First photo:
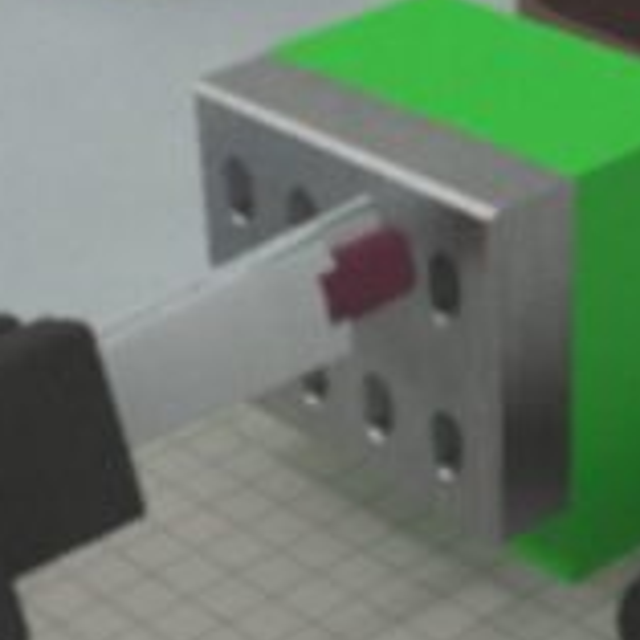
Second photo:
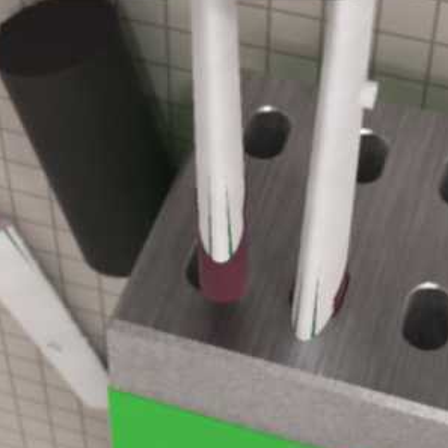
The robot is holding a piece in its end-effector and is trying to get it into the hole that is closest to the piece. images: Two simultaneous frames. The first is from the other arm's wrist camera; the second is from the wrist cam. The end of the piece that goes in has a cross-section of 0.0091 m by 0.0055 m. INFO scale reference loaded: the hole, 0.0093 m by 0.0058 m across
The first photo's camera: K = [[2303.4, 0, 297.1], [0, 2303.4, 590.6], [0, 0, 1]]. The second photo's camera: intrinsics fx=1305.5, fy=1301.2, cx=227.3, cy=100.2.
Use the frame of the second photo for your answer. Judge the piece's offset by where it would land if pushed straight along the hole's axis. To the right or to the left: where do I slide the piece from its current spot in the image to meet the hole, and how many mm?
To the left, 1.3 mm
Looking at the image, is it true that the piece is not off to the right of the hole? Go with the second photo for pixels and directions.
No
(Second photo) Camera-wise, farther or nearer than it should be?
Nearer
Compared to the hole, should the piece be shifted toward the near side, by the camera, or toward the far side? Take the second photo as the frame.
Toward the far side, 5.4 mm.
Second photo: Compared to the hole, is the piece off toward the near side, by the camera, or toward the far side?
Toward the near side, 5.4 mm.
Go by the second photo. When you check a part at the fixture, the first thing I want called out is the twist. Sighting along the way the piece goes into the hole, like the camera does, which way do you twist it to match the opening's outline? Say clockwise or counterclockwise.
clockwise
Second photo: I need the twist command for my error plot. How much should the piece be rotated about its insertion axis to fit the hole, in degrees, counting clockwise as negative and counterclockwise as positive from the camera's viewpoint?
-17.2°
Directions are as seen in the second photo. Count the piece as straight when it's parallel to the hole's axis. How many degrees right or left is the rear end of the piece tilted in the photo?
2.5° left.
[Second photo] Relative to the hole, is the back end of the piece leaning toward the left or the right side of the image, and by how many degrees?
Toward the left side, 2.5 degrees
